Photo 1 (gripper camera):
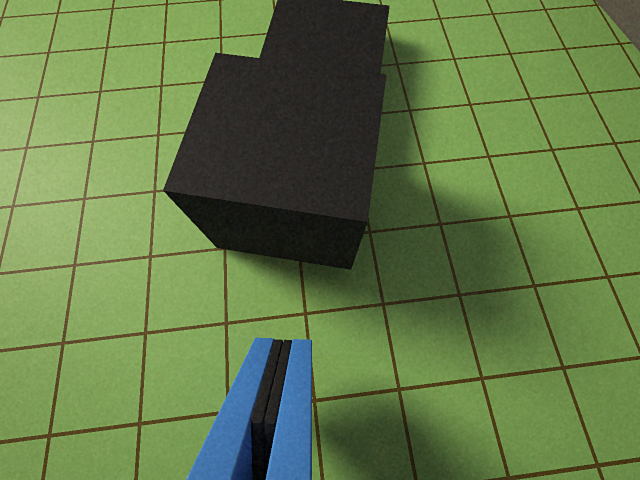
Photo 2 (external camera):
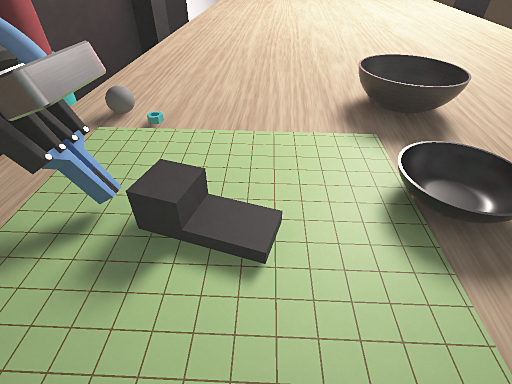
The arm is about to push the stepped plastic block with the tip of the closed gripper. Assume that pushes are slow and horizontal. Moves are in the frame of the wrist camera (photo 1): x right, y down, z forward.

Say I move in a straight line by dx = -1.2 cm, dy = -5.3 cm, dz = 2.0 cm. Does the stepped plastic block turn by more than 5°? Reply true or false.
true

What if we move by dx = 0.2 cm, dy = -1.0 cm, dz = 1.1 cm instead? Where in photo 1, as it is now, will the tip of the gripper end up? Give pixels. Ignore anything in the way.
(295, 324)

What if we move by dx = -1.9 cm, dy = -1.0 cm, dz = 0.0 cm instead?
(212, 334)
